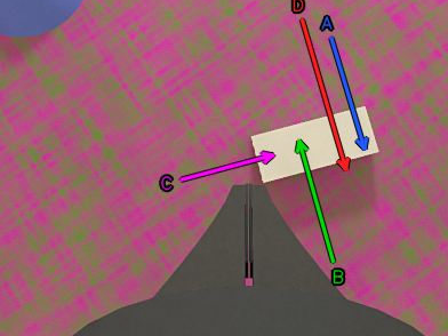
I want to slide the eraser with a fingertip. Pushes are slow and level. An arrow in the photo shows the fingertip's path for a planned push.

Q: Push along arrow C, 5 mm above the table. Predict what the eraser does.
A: It slides along with almost no turn.

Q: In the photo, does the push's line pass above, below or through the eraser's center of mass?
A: Through it

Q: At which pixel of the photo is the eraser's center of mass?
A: (312, 144)

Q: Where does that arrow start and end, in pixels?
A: From (181, 179) to (272, 155)
